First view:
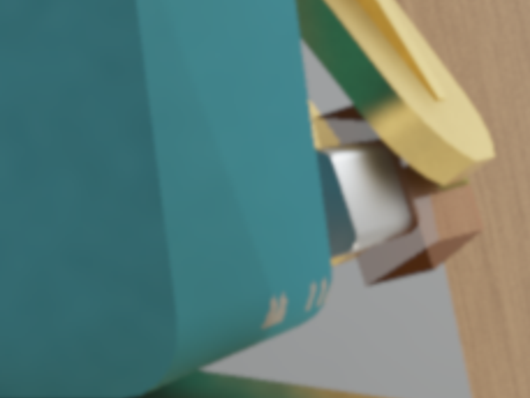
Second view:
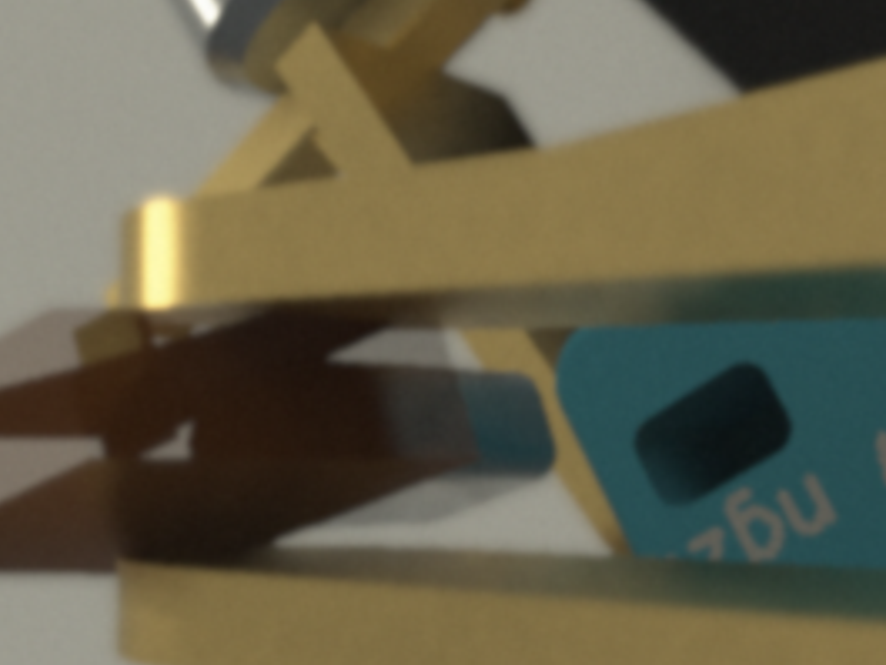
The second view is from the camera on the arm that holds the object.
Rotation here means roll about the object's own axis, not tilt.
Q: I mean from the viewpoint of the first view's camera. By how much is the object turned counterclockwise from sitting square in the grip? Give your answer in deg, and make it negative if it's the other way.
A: -20
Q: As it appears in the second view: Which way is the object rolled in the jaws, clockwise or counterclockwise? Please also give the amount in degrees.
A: counterclockwise, 20°
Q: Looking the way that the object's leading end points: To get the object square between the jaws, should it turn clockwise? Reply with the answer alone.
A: yes
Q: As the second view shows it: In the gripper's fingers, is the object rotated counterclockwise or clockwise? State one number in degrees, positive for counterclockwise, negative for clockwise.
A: +20
